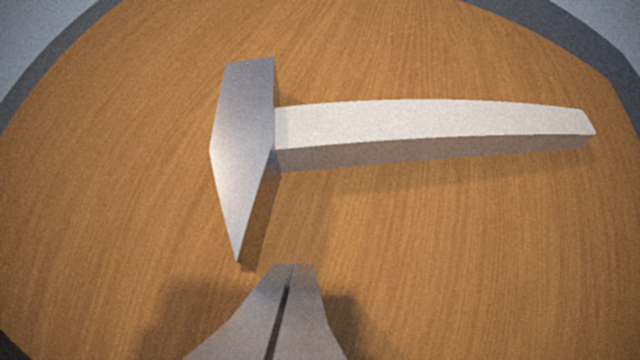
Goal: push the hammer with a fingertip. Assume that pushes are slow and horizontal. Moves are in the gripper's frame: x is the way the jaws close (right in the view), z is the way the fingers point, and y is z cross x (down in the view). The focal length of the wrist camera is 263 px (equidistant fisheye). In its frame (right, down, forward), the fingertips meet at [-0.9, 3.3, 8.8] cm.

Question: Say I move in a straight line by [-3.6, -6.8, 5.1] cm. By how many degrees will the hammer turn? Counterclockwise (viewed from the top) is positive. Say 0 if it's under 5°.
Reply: -43
